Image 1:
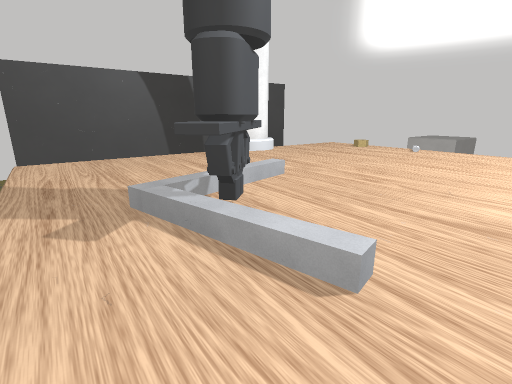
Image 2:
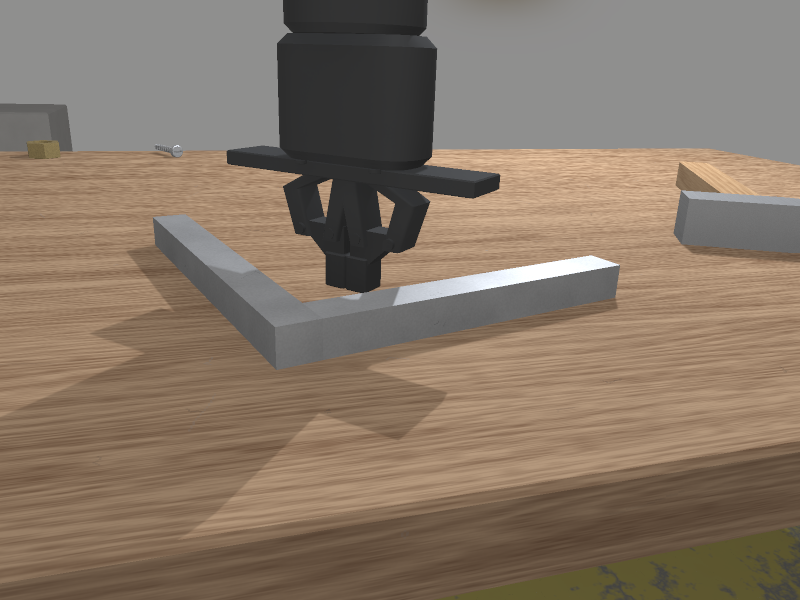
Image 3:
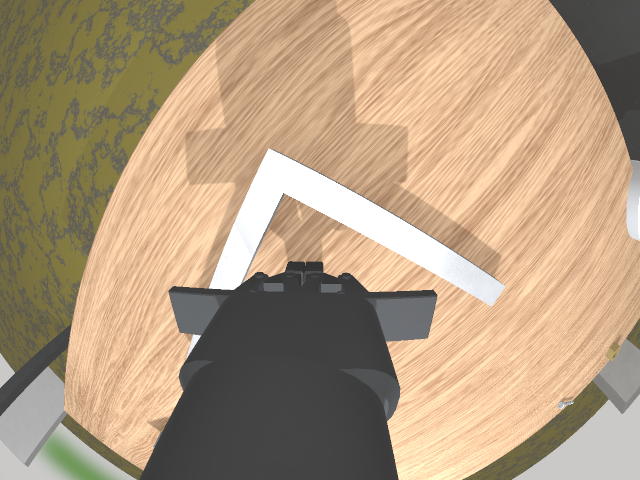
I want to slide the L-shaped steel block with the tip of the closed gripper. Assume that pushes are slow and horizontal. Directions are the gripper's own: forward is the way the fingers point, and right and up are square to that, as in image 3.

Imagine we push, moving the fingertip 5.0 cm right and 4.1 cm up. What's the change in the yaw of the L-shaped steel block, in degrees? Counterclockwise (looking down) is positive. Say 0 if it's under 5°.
0

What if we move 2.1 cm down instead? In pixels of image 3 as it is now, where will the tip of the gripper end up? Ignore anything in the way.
(306, 302)

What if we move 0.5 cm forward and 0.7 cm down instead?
(306, 278)
